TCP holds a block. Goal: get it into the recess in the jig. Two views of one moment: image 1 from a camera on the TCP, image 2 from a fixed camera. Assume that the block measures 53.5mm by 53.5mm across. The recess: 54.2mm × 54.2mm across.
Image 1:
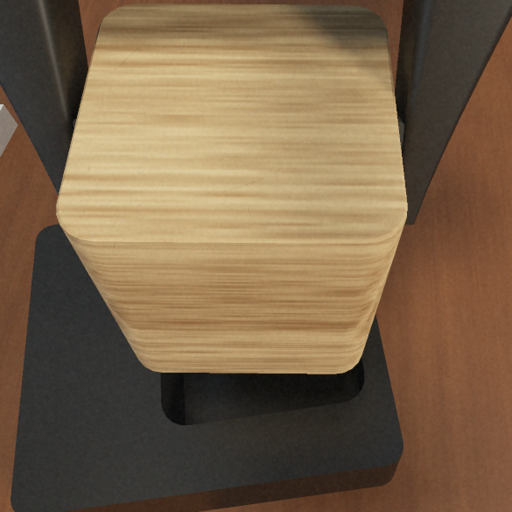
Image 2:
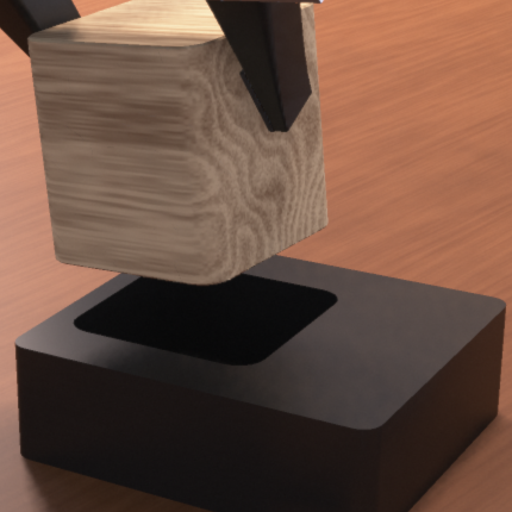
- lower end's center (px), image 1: [252, 272]
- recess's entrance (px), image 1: [255, 318]
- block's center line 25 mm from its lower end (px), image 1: [247, 215]
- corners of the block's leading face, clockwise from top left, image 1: [158, 186], [352, 188], [364, 374], [132, 372]
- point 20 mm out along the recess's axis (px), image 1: [243, 286]
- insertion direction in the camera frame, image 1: [0.10, 0.47, 0.88]
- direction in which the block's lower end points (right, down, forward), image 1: [0.00, 0.48, 0.88]
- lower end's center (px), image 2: [191, 241]
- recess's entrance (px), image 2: [207, 310]
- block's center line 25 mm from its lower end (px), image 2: [182, 146]
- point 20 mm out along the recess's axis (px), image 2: [207, 237]
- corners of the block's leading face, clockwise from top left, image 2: [44, 261], [172, 200], [338, 221], [214, 289]
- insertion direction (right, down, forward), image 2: [0.03, 0.91, 0.41]
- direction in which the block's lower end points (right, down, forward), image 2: [0.11, 0.93, 0.36]
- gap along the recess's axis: 19.8 mm
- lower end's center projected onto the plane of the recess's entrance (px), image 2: [192, 313]
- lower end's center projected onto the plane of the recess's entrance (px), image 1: [262, 306]
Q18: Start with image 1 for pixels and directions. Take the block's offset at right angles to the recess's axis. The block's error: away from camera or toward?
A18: Away from the camera.
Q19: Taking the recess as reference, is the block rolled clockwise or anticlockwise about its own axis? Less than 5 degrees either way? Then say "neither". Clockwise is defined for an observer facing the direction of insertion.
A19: clockwise
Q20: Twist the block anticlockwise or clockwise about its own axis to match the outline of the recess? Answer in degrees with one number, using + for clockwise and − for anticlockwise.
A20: -7
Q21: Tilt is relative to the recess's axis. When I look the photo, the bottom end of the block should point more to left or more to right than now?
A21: right
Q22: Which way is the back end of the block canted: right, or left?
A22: It's canted right.
